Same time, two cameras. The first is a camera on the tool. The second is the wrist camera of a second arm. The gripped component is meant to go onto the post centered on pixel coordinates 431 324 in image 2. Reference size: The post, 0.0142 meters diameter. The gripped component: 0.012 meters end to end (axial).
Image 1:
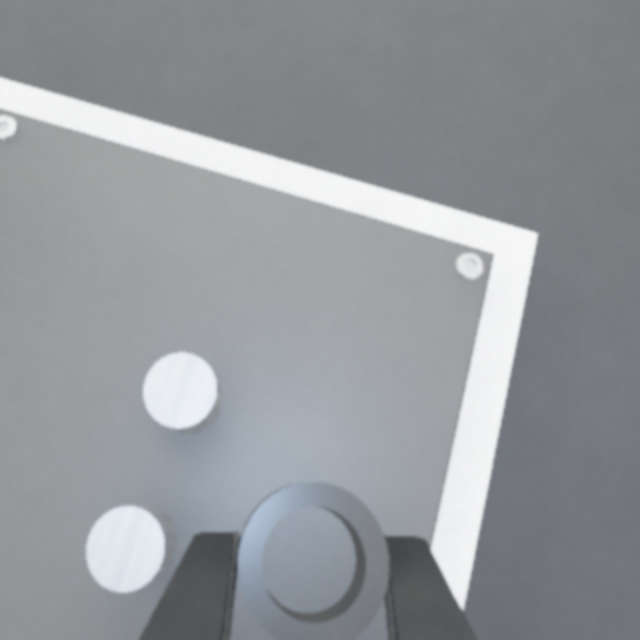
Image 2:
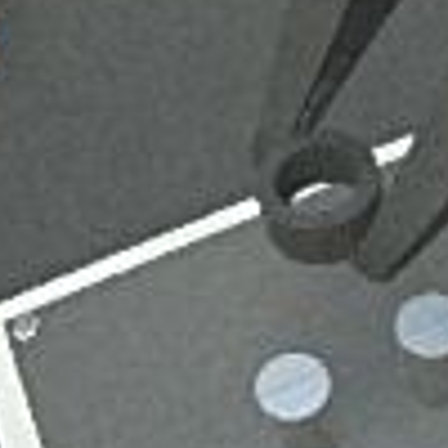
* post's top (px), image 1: [125, 548]
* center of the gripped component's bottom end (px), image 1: [307, 558]
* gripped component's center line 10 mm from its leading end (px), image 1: [312, 562]
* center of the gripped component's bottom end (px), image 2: [326, 215]
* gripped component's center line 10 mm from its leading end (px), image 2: [318, 184]
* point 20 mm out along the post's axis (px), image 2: [426, 267]
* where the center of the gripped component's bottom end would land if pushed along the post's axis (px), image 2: [327, 222]
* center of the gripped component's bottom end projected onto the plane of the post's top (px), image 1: [307, 557]
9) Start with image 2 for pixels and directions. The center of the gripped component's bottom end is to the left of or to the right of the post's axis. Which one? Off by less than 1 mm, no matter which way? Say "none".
left
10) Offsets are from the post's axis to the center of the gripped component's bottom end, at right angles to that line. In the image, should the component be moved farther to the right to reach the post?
Yes
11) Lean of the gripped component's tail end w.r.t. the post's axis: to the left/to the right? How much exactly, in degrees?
2 degrees left
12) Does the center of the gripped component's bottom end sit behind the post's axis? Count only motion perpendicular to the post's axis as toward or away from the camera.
yes
